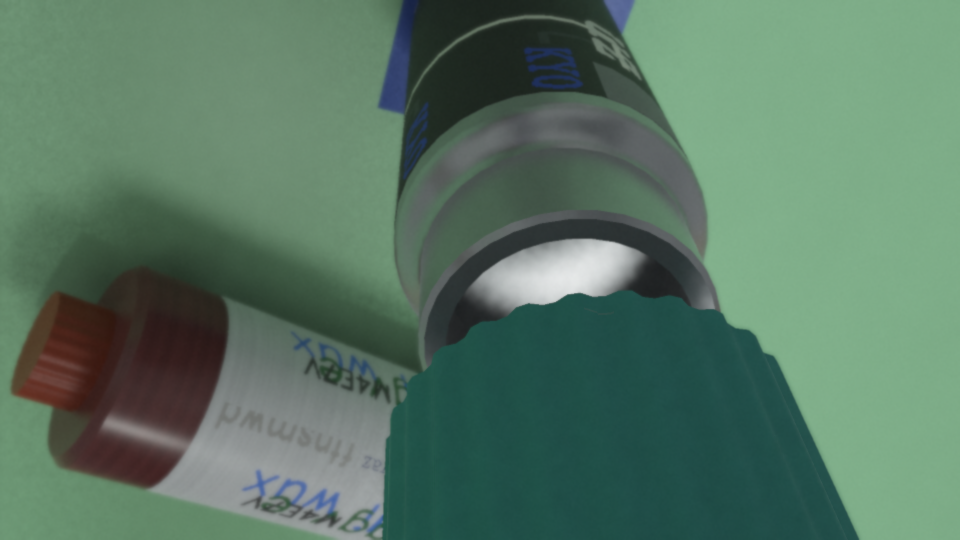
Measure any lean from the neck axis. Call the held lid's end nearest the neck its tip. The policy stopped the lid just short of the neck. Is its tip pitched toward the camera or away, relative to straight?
Its tip is pitched toward the camera.
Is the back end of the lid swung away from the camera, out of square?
Yes
